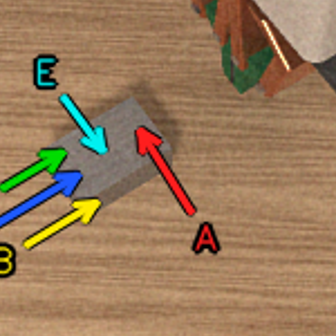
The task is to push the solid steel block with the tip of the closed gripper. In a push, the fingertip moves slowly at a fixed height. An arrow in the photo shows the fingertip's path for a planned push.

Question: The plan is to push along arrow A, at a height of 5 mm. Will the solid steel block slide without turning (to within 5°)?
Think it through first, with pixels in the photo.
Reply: The push goes from (191, 211) to (141, 131).
In the photo, it goes mostly up.
The center of mass is at (108, 157).
The push's line passes right of the center of mass.
Pushing up, right of the center of mass, turns it counterclockwise.
Answer: No.
